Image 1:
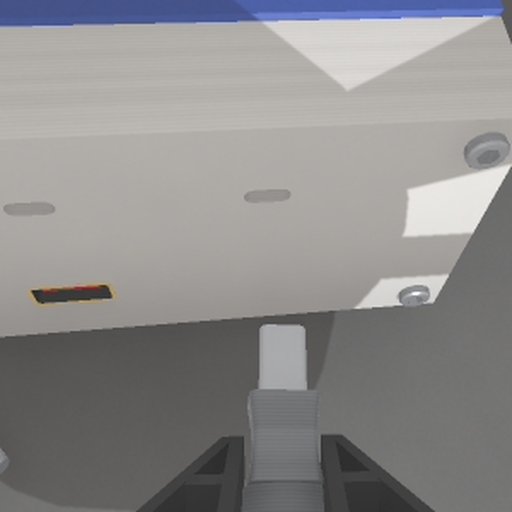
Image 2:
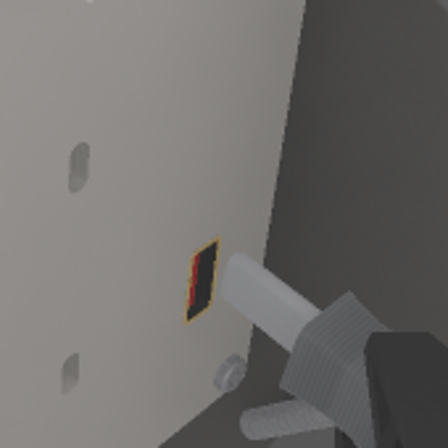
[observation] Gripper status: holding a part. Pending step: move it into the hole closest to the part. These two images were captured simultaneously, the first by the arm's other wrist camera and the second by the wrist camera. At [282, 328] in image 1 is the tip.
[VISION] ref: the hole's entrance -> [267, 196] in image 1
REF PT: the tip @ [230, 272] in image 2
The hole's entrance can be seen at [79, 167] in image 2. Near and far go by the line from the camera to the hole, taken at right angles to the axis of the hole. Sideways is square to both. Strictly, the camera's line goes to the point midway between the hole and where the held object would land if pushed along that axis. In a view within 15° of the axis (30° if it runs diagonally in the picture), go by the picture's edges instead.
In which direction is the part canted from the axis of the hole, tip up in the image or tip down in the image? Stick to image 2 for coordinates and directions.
Up

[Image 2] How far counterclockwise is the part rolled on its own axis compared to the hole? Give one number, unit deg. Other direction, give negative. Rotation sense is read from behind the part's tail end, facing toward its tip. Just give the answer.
-2

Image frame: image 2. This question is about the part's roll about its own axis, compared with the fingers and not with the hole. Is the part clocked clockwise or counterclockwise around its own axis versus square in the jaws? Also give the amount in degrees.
5° clockwise

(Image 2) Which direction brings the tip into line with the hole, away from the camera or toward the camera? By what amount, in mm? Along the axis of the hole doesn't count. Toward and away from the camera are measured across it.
0 mm

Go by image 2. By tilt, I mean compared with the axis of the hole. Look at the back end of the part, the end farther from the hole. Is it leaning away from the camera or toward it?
Away

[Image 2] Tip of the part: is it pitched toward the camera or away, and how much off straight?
Toward, 4°
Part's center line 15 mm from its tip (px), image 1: [283, 443]
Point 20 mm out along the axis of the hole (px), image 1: [283, 322]
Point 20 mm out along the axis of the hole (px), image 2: [223, 266]
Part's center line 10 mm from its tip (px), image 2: [317, 341]
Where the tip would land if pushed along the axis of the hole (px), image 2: [79, 168]
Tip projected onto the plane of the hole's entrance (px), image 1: [266, 196]

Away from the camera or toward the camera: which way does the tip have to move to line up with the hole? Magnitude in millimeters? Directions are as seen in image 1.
0 mm

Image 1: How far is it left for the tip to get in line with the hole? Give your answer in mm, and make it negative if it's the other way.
0
